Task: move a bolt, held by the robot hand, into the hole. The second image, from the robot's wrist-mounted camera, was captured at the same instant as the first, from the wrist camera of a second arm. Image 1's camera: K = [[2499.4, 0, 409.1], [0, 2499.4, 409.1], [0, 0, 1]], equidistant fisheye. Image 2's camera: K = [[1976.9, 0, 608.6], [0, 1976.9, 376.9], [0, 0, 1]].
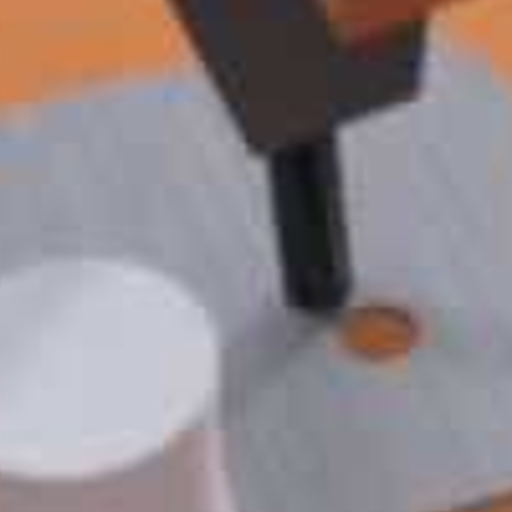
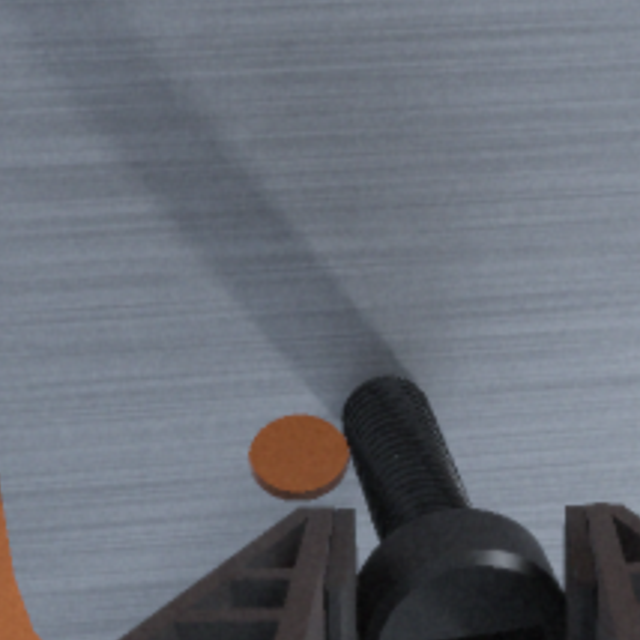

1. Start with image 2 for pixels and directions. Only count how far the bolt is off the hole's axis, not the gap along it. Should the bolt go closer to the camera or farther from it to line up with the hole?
Farther
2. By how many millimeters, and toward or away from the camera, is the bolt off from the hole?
4.0 mm toward the camera.
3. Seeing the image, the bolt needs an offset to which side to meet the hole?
The left
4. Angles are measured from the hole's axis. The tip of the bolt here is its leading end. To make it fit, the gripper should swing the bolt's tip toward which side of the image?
Right
